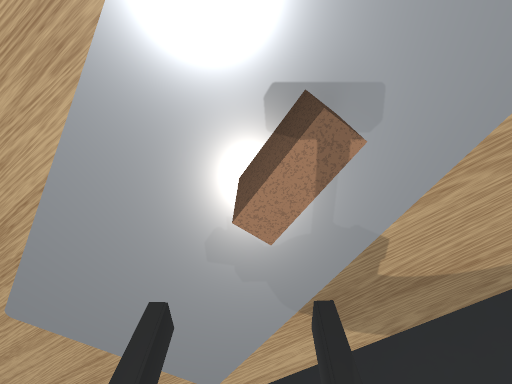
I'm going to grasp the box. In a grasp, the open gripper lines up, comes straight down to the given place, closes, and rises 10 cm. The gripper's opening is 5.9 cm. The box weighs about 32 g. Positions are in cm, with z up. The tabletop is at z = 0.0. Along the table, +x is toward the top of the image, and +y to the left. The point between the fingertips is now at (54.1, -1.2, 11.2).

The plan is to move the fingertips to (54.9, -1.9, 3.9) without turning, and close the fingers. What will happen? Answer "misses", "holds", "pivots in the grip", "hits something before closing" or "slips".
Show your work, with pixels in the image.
Open fingertips: (212, 208) and (305, 207)
Their height above the table: 3.9 cm
Way in: clear.
The fingers overlap it by 2.0 cm from their tips.
Width at the pads: 3.6 cm
Once gripped, the pads press on it about 15° from head-on.
Weight: about 32 g
Center of mass: (289, 164), 3.1 cm horizontally from the middle of where it's gripped
The pads can hold that.
Answer: holds
